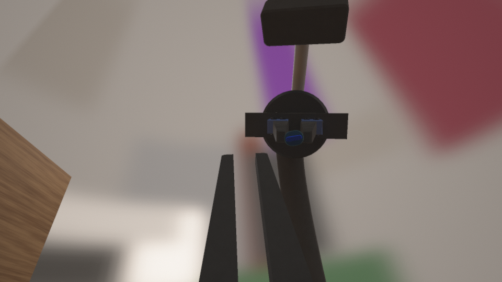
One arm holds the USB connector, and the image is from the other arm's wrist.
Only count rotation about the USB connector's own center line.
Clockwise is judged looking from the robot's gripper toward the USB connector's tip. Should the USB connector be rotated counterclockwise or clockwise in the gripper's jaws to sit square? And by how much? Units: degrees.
counterclockwise, 11 deg

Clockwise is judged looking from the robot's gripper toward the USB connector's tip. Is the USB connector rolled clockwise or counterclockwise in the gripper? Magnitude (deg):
clockwise, 11 deg
